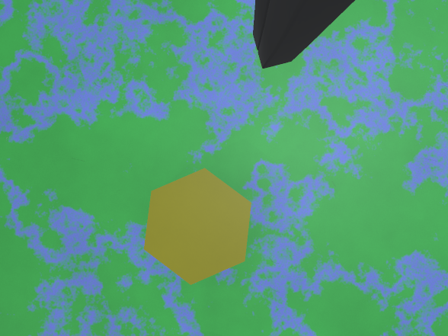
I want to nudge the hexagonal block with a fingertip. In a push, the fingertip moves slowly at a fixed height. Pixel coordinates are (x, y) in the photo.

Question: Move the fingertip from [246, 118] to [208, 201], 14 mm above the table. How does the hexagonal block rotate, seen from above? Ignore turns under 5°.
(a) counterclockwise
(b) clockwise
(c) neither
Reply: c
